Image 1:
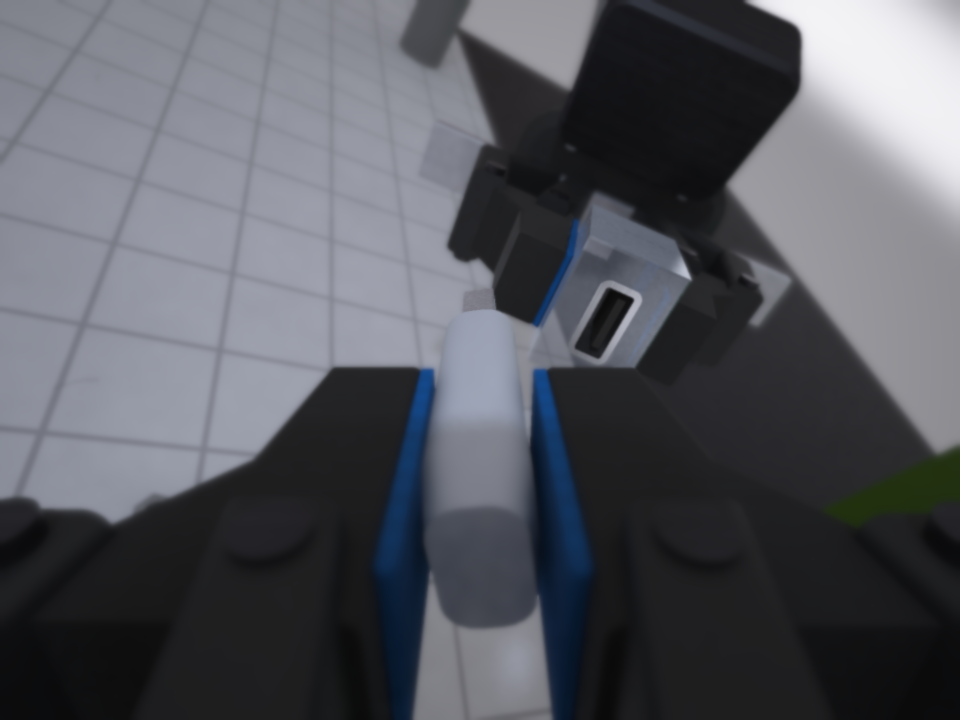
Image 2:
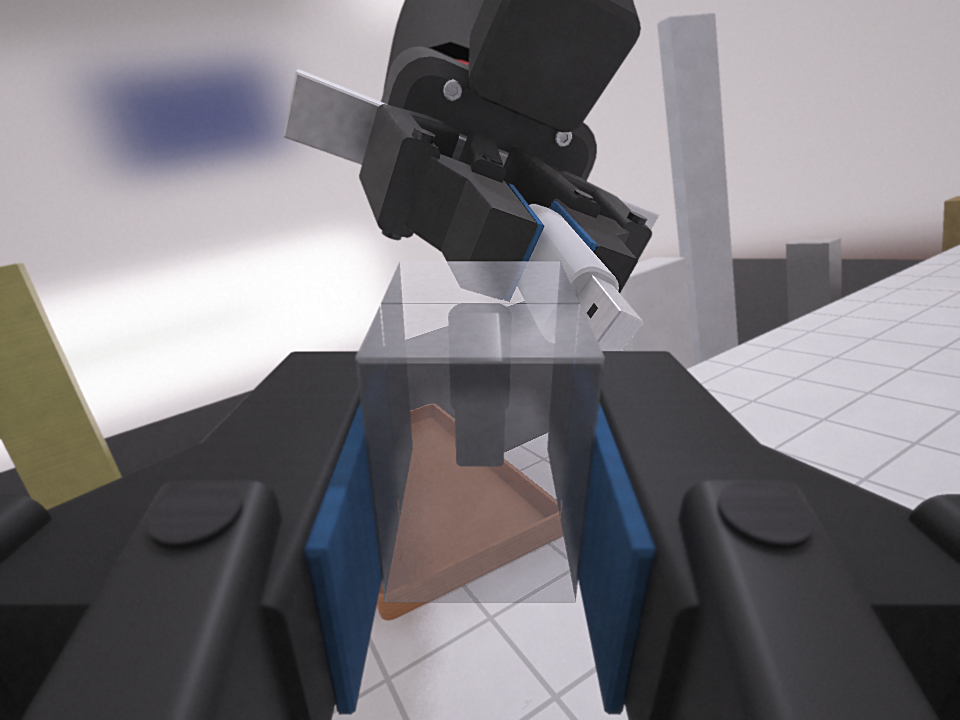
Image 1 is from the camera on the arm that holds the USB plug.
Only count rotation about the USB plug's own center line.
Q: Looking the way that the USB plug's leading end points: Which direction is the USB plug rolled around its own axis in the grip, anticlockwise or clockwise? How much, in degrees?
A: 8° anticlockwise
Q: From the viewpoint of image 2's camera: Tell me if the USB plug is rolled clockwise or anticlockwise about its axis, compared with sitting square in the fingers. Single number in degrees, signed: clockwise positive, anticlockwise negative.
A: 8
